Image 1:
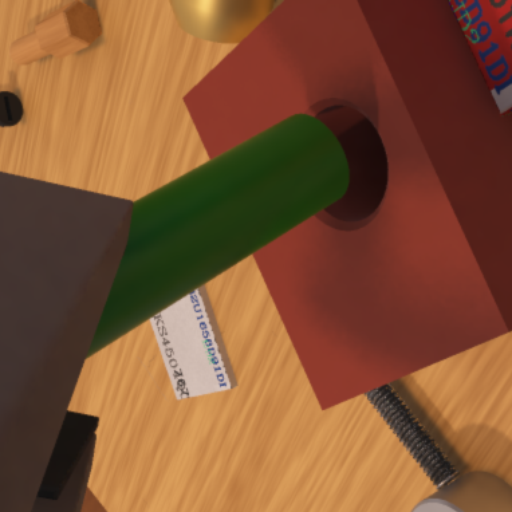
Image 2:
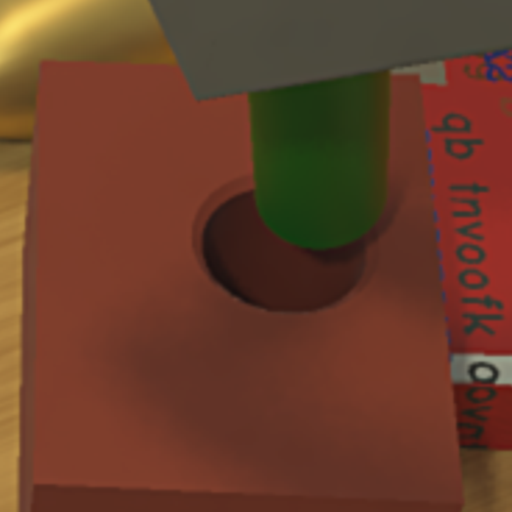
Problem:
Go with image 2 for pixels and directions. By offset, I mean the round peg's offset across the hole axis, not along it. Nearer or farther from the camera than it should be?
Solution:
farther
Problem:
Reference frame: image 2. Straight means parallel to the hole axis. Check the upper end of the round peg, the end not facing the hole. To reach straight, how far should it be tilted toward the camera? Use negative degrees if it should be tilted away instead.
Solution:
-14°
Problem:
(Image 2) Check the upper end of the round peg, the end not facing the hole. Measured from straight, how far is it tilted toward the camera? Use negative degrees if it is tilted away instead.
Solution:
14°
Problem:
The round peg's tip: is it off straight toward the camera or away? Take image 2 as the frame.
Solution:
Away, by 14°.
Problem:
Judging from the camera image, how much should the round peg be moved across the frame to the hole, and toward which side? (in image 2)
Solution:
2.5 mm toward the left
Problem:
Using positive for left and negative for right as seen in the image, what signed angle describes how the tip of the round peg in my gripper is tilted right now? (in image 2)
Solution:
-7°
